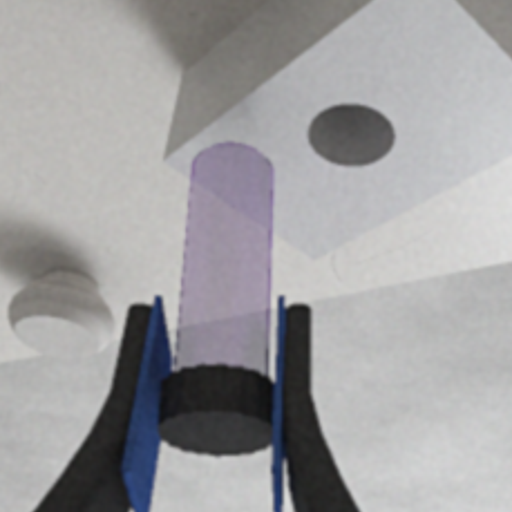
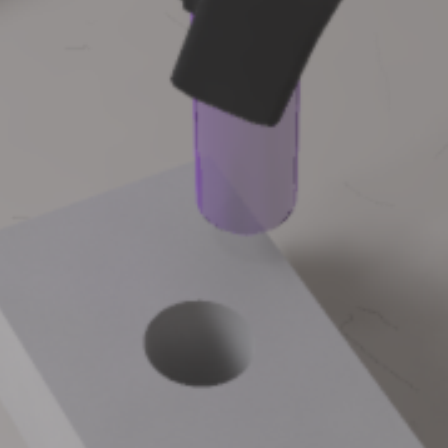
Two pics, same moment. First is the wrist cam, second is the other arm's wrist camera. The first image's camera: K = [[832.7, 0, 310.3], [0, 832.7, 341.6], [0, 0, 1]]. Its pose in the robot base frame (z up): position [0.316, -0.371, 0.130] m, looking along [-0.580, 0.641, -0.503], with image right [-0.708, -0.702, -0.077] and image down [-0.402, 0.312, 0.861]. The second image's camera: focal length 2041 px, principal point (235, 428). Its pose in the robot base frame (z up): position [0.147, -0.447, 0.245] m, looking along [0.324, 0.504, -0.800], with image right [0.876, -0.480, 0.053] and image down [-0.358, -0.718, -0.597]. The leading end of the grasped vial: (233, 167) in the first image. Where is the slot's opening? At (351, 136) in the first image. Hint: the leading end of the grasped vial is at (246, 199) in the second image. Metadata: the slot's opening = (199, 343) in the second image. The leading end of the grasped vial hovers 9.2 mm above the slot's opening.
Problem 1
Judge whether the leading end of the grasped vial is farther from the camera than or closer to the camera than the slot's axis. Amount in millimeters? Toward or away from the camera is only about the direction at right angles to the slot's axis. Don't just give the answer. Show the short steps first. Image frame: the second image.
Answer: The second image: leading end at (246, 199), slot at (199, 343)
The first image: leading end at (233, 167), slot at (351, 136)
Let g be the gap along the axis, d the offset away from the second image's camera, and s the offset to the right in the second image
s ≈ 5.1 mm
In the second image it looks 20.8 mm out along the axis: 0.63 g + 0.78 d - 0.01 s = 20.8
In the first image it looks -20.1 mm across the axis (right is positive): -0.97 d - 0.24 s = -20.1
Solving: g = 9.0 mm, d = 19.5 mm
=> 19.5 mm farther

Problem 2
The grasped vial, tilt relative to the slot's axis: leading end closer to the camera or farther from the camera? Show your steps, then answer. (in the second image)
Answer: Leading end at (246, 199)
10 mm back along its center line: (246, 153)
If it were straight, that would be at (250, 150)
The difference has a component of 3.4 px closer to the camera
At about 5.19 px/mm, that's 3.4 / 5.19 = 0.7 mm
Its tail end leans asin(0.7 / 10) = 4° that way, so its leading end points farther from the camera
=> Farther

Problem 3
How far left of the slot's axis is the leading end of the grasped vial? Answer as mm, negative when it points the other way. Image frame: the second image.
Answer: -5.1
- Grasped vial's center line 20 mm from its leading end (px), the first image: (227, 264)
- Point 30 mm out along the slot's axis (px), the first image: (341, 274)
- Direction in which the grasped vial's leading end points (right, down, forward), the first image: [0.00, -0.88, 0.47]
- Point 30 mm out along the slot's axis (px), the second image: (208, 195)
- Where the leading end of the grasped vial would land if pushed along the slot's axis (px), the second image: (242, 242)
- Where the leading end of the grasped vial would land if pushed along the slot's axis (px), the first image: (239, 128)
